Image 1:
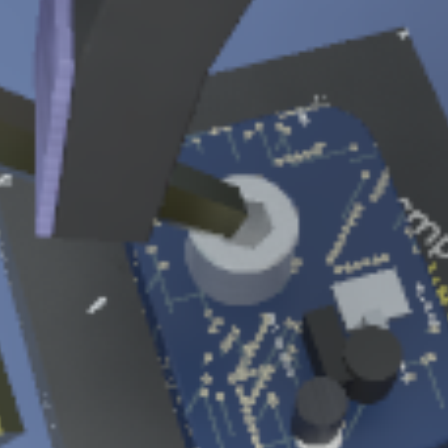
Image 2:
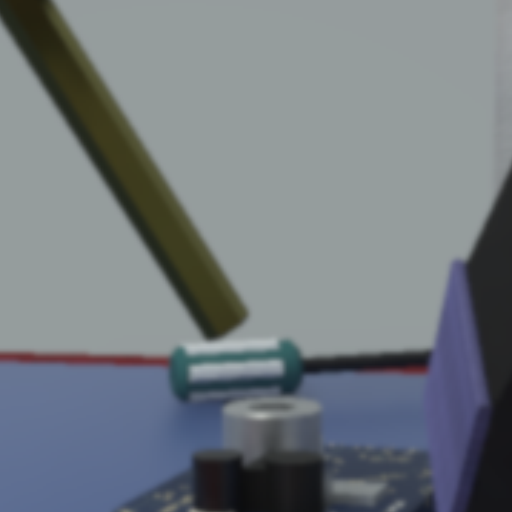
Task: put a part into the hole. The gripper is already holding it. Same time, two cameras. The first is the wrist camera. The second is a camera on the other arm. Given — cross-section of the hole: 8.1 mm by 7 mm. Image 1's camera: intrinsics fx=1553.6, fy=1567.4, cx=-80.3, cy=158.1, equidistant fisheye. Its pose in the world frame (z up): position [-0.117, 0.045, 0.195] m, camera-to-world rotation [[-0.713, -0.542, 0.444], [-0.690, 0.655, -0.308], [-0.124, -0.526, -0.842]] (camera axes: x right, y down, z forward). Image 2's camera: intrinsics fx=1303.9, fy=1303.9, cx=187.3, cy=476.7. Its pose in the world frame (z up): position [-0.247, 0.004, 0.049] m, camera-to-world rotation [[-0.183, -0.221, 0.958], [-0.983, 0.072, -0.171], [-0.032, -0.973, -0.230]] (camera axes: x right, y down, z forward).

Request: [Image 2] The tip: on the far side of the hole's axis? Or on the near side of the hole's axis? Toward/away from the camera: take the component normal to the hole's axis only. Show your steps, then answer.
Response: Image 2: tip at (229, 329), hole at (272, 405)
Image 1: tip at (222, 211), hole at (244, 221)
Let g be the gap along the axis, d the offset away from image 2's camera, and s the offset to the right in image 2
s ≈ -6.0 mm
In image 2 it looks 11.2 mm out along the axis: 0.98 g + 0.18 d = 11.2
In image 1 it looks -2.9 mm across the axis (right is positive): -0.7 d + 0.71 s = -2.9
Solving: g = 11.8 mm, d = -1.9 mm
=> Near side

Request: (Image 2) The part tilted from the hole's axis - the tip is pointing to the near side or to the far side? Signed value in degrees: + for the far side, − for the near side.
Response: 4

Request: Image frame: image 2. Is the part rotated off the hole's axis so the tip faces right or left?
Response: Right

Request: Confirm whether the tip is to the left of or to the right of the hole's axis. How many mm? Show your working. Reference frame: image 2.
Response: Tip at (229, 329), hole at (272, 405)
Gap along the axis ≈ 11.7 mm
Pushed straight in, it lands at (231, 409)
Its miss has a component of 40.7 px left
Scale that way ≈ 6.79 px/mm
Offset = 40.7 / 6.79 = 6.0 mm
=> Left, 6.0 mm
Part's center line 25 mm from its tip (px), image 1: (148, 184)
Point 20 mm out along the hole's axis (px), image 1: (252, 139)
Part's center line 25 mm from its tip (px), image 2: (134, 180)
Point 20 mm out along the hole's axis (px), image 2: (269, 269)
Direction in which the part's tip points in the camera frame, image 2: [0.54, 0.81, 0.23]
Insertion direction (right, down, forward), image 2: [0.03, 0.97, 0.23]
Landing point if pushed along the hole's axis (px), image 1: (218, 256)

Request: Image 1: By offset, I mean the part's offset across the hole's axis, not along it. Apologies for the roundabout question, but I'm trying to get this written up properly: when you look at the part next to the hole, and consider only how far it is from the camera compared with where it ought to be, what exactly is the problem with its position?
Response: It's too close to the camera

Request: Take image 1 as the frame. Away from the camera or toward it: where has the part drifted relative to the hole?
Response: Toward it
